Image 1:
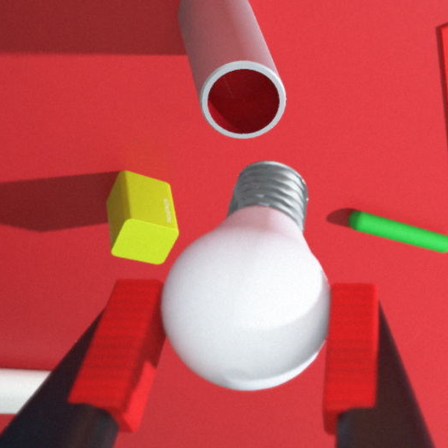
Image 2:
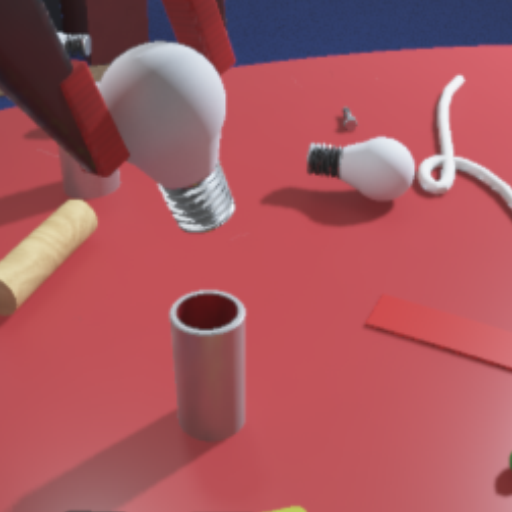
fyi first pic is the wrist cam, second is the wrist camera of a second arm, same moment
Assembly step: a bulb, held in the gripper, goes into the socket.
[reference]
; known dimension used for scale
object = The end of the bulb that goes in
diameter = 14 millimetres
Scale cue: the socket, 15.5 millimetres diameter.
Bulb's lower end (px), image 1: (272, 189)
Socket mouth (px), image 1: (244, 103)
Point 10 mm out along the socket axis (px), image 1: (253, 131)
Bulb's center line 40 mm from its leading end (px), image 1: (239, 359)
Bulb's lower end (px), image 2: (206, 214)
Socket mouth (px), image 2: (207, 311)
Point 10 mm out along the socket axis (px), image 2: (205, 276)
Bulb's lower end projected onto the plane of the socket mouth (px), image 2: (209, 312)
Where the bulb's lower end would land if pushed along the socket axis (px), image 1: (244, 106)
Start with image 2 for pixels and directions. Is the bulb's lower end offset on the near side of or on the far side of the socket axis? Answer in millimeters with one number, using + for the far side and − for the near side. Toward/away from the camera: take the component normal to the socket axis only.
-0.5
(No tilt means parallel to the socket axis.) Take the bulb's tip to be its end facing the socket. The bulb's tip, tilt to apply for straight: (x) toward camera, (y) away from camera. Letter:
x
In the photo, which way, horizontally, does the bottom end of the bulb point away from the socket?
Right
